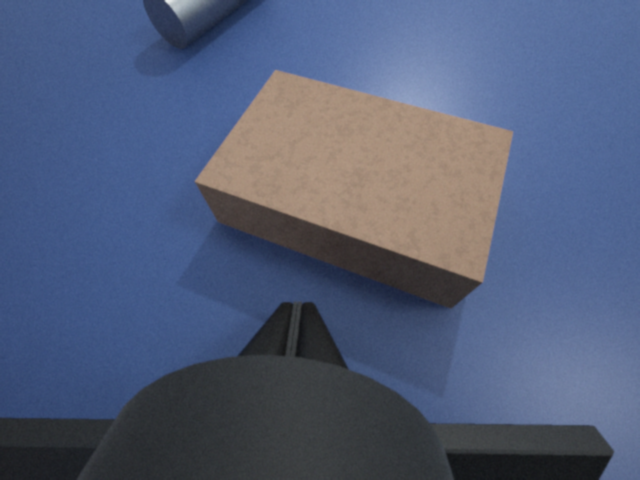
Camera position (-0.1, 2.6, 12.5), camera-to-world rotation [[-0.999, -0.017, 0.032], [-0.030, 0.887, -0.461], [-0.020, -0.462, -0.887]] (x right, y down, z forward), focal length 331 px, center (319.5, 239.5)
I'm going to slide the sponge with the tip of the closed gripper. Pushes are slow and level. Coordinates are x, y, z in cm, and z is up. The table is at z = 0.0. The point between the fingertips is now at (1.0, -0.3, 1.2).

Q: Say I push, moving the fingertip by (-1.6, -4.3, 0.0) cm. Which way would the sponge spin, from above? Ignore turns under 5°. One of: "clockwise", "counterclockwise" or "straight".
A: straight

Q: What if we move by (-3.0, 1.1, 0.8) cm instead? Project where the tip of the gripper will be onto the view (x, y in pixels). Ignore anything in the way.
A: (393, 348)

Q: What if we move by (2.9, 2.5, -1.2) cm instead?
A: (213, 396)
